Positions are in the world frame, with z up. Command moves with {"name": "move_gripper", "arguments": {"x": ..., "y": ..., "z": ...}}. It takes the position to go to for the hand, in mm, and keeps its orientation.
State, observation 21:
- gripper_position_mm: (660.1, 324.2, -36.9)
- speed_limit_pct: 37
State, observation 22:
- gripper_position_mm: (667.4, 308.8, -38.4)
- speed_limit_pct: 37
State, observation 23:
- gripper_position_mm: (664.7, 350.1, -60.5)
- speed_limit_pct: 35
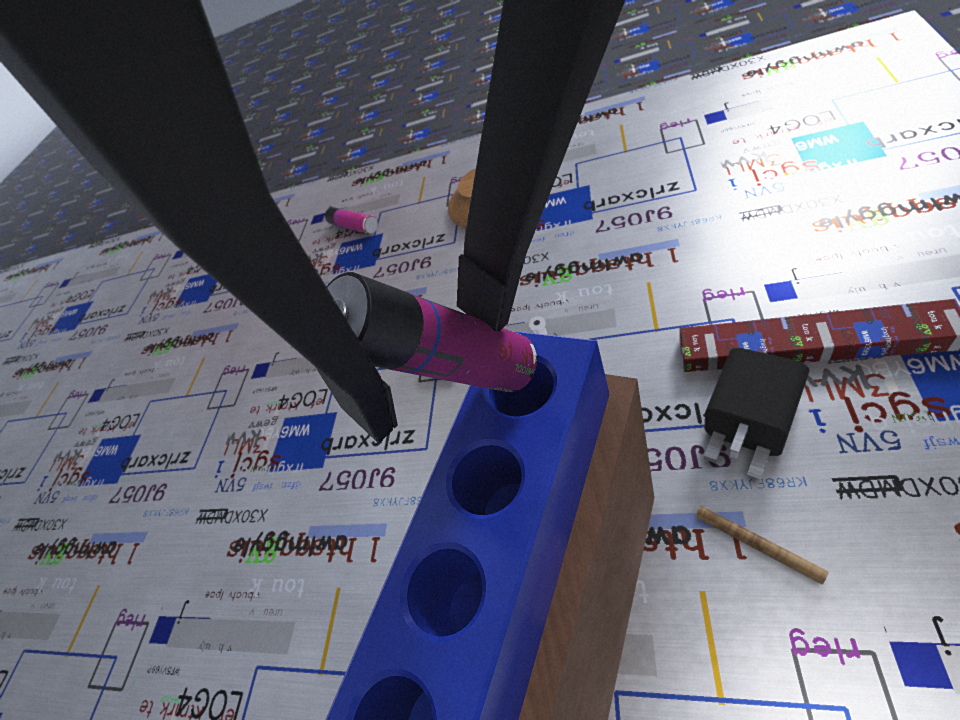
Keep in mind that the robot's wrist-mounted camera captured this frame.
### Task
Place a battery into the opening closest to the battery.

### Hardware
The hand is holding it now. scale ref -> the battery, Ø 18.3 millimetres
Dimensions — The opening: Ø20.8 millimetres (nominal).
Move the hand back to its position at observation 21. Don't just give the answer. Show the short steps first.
Now at (664.7, 350.1, -60.5)
Move by (-4.6, -25.9, 23.6)
x: 664.7 - 4.6 = 660.1
y: 350.1 - 25.9 = 324.2
z: -60.5 + 23.6 = -36.9
Answer: {"name": "move_gripper", "arguments": {"x": 660.1, "y": 324.2, "z": -36.9}}
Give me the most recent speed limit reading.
35%
